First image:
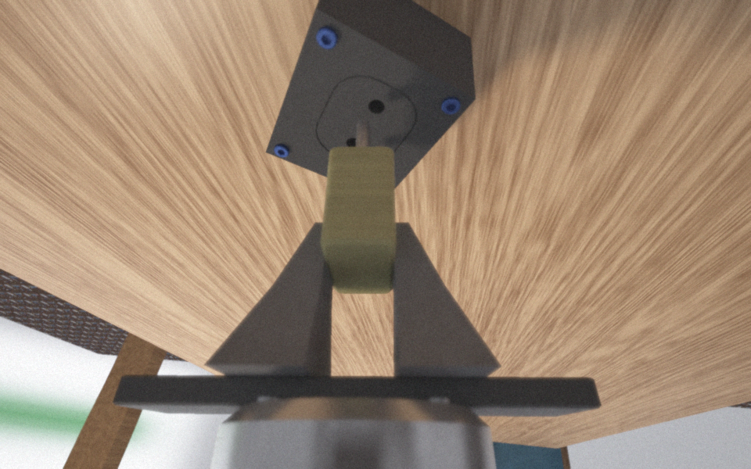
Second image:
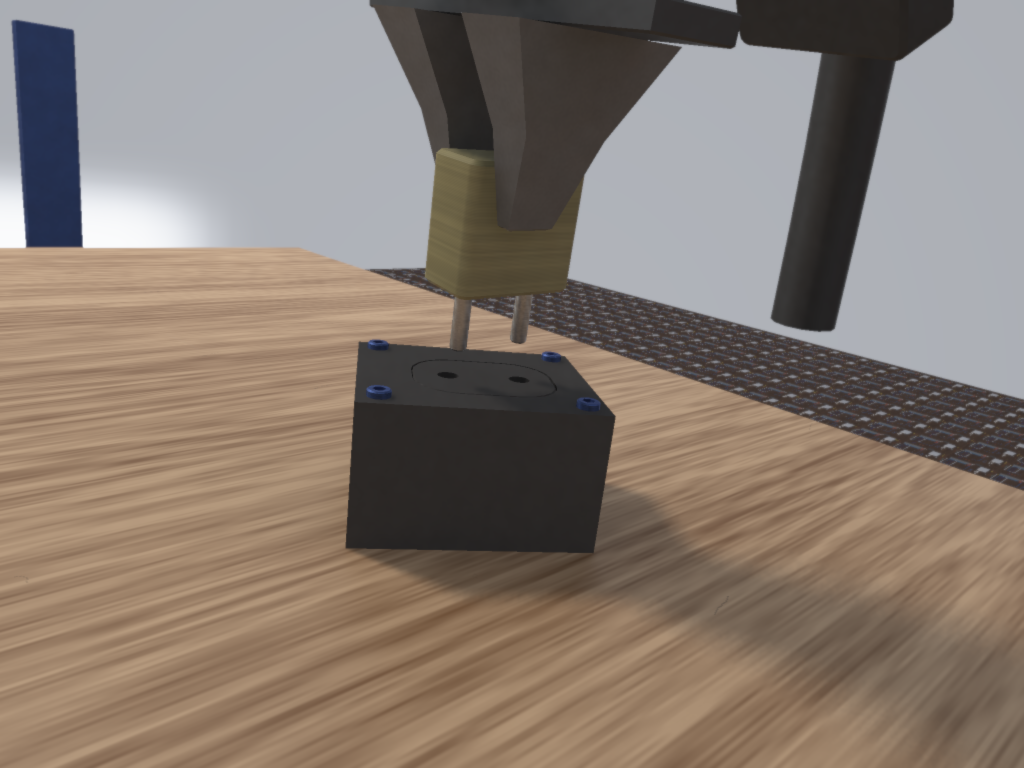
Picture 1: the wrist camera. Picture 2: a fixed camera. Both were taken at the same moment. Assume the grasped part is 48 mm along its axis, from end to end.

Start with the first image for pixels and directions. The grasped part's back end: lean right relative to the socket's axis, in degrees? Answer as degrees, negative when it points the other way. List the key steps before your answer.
Tip at x=364, y=145
30 mm back along its center line: x=362, y=219
If it were straight, that would be at x=352, y=215
The difference has a component of 10.3 px right
At about 3.36 px/mm, that's 10.3 / 3.36 = 3.1 mm
Its back end leans asin(3.1 / 30) = 6° that way, so its tip points left
Final answer: 6
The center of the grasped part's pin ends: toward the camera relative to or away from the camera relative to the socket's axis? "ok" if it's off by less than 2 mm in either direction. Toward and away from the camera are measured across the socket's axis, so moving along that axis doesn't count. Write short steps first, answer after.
The first image: tip at x=364, y=145, socket at x=364, y=126
The second image: tip at x=488, y=345, socket at x=483, y=377
Let g be the gap along the axis, d the offset away from the first image's camera, and s the offset to the right in the first image
s ≈ 1.4 mm
In the first image it looks 6.2 mm out along the axis: 0.65 g + 0.76 d - 0.01 s = 6.2
In the second image it looks 8.4 mm out along the axis: 0.96 g - 0.13 d - 0.25 s = 8.4
Solving: g = 9.2 mm, d = 0.3 mm
Final answer: ok
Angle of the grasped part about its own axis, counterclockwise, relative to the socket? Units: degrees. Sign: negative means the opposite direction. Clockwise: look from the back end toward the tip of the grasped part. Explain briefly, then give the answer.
Across its tip, its midline runs from x=358, y=145 to x=371, y=145
Matched to the socket, that would run from x=359, y=143 to x=370, y=147
So it's rolled about 28° counterclockwise
Final answer: 28
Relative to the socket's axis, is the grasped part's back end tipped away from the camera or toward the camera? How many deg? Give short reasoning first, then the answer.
Tip at x=364, y=145
30 mm back along its center line: x=362, y=219
If it were straight, that would be at x=352, y=215
The difference has a component of 1.8 px away from the camera
At about 1.96 px/mm, that's 1.8 / 1.96 = 0.9 mm
Its back end leans asin(0.9 / 30) = 2° that way, so its tip points toward the camera
Final answer: 2° away
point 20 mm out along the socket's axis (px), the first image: x=356, y=167
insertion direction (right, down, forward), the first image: [0.10, -0.83, 0.55]
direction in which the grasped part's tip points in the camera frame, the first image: [0.01, -0.86, 0.51]
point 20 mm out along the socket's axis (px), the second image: x=491, y=302
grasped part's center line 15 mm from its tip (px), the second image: x=495, y=289
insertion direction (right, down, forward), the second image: [-0.11, 0.95, 0.29]
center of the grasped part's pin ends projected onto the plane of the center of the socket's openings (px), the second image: x=484, y=379
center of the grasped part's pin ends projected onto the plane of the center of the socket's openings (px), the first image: x=368, y=127
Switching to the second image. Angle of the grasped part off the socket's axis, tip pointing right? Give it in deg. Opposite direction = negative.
-1
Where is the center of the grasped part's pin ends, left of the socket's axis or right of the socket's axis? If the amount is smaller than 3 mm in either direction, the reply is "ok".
ok
